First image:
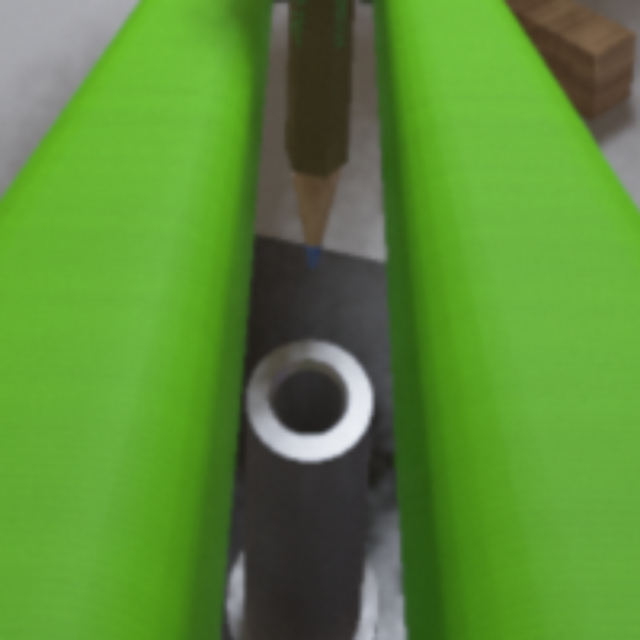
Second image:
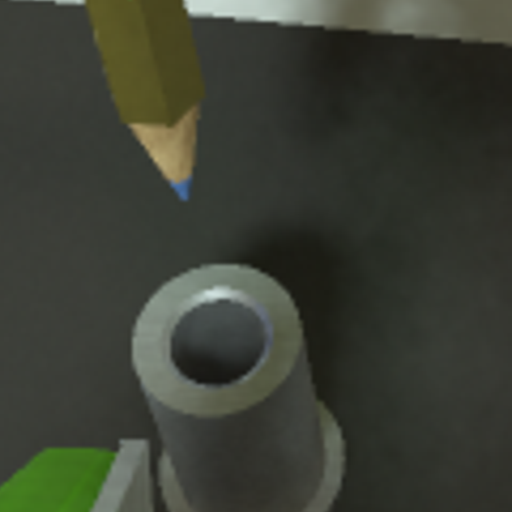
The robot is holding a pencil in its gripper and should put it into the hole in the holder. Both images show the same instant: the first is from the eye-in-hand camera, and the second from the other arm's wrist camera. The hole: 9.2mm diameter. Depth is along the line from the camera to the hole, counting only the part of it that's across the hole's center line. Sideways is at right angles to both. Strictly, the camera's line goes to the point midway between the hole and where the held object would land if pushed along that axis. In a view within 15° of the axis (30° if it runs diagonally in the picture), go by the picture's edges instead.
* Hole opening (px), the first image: x=309, y=396
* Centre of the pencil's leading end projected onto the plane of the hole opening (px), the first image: x=308, y=419
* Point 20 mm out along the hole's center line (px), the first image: x=313, y=254
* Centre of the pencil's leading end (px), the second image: x=185, y=195
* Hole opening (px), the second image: x=216, y=338
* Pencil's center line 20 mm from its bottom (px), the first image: x=317, y=119
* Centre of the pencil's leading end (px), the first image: x=313, y=266
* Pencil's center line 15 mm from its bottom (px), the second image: x=157, y=92
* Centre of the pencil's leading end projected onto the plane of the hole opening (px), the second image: x=216, y=309
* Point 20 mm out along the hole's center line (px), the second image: x=187, y=233
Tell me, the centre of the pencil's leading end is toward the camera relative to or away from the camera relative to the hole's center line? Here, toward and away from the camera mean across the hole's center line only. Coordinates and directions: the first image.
Toward
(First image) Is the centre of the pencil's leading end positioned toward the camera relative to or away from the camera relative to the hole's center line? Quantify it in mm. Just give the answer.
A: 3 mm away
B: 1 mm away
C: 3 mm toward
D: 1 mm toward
C
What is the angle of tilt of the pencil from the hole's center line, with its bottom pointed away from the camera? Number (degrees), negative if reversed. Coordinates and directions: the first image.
2
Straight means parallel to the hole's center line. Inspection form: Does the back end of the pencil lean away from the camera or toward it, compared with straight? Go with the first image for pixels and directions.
The back end leans 2° toward the camera.
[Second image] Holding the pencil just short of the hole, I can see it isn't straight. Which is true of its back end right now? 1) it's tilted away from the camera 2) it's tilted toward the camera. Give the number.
1
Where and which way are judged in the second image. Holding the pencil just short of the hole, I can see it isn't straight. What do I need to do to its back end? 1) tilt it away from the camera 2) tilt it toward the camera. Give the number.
2
